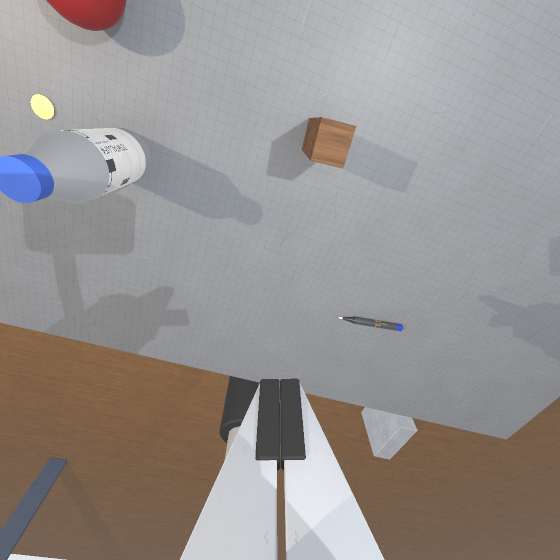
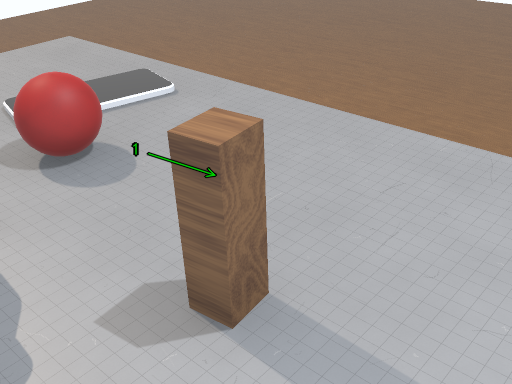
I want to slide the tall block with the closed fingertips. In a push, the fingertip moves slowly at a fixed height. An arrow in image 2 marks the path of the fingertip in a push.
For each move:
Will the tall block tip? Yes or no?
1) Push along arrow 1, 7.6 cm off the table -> Yes
